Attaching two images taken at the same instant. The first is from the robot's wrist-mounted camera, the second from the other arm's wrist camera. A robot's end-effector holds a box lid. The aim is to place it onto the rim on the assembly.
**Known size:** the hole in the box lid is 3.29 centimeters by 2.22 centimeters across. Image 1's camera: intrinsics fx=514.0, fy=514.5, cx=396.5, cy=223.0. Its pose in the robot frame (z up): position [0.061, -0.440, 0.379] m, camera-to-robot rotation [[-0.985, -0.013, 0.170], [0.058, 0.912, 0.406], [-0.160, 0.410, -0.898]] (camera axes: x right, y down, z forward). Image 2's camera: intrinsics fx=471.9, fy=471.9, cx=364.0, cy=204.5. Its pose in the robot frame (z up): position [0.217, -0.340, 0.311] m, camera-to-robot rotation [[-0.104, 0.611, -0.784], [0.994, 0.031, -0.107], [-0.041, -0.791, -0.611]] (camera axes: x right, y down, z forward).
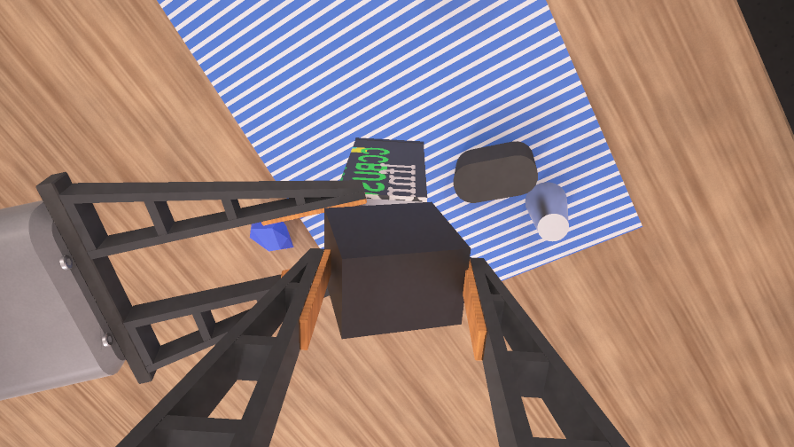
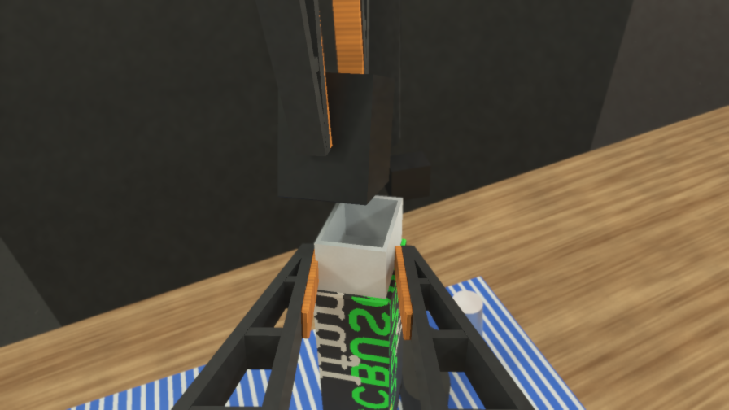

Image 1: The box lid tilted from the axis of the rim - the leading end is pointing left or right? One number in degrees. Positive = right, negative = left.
-17
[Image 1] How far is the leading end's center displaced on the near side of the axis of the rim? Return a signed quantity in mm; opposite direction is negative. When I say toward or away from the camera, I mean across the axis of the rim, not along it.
7.4
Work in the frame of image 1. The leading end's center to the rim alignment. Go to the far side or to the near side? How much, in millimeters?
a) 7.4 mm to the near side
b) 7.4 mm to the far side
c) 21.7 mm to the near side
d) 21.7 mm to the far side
b
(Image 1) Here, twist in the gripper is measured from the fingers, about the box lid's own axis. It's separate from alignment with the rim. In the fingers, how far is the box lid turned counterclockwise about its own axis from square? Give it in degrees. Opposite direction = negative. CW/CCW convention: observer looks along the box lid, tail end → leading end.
0
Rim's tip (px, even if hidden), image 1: (377, 245)
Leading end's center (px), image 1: (377, 239)
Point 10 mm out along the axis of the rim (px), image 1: (375, 258)
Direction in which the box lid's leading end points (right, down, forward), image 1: [-0.26, -0.42, 0.87]
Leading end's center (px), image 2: (338, 188)
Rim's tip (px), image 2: (361, 219)
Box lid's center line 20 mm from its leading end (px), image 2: (340, 124)
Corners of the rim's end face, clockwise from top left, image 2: (342, 192), (402, 198), (386, 252), (314, 243)
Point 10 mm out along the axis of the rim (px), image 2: (361, 191)
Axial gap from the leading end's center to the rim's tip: 10.1 mm
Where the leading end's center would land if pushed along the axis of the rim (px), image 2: (340, 216)
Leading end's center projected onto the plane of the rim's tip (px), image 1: (379, 227)
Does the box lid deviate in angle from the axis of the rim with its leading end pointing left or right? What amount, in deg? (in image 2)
4 degrees left
